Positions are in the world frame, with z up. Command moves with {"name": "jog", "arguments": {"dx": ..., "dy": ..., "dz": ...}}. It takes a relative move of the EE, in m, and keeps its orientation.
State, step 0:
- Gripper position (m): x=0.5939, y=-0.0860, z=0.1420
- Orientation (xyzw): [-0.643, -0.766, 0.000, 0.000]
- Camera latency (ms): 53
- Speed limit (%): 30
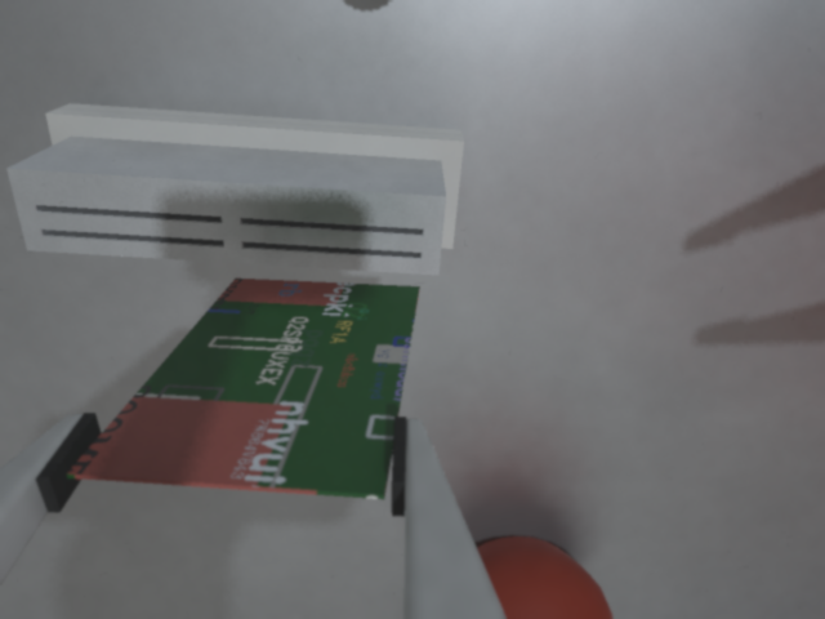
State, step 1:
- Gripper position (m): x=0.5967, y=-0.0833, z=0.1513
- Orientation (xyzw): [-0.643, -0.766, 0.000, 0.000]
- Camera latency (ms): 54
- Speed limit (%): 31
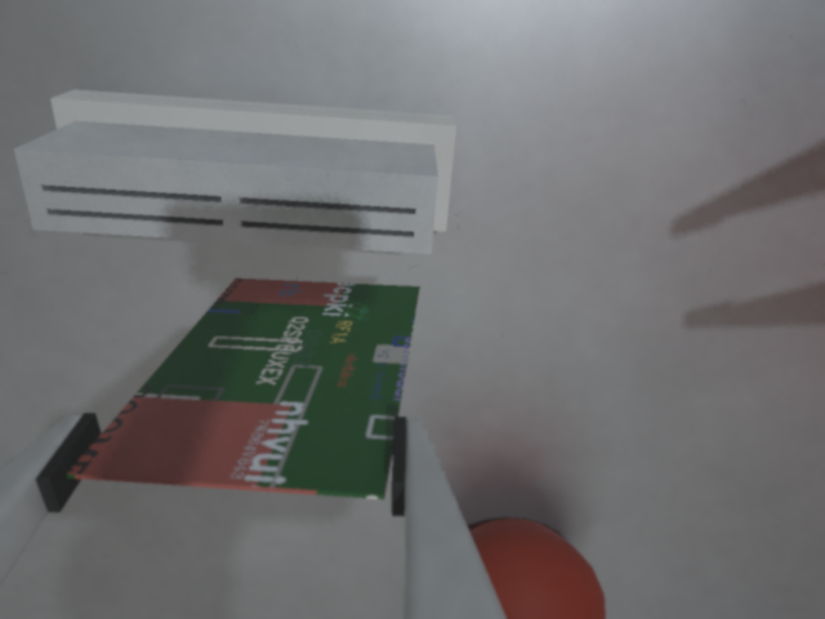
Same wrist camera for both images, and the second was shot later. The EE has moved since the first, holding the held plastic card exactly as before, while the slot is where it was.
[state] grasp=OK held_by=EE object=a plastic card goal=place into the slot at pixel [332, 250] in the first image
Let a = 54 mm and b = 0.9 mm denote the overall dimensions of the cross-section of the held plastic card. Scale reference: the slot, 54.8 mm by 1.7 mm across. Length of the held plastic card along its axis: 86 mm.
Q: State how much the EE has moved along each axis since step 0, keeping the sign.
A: x=0.0028, y=0.0027, z=0.0093

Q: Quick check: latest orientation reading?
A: [-0.643, -0.766, 0.000, 0.000]
